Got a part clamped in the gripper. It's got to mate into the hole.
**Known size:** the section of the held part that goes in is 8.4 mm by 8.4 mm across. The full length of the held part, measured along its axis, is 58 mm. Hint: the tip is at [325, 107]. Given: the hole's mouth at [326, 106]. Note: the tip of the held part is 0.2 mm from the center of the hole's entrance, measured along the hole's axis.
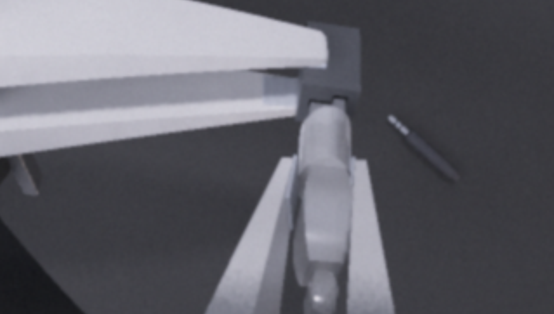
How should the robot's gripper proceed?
It's lined up and straight, so guide it straight in.

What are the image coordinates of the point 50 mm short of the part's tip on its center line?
[320, 290]

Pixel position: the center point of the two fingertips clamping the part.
[324, 172]

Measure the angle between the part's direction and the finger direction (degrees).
18°

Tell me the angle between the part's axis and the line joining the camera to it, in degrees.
49°

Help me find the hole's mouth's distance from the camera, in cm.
14.1 cm

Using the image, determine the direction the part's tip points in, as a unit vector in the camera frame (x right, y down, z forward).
[-0.03, -0.79, 0.62]

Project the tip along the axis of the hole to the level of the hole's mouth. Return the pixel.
[325, 107]
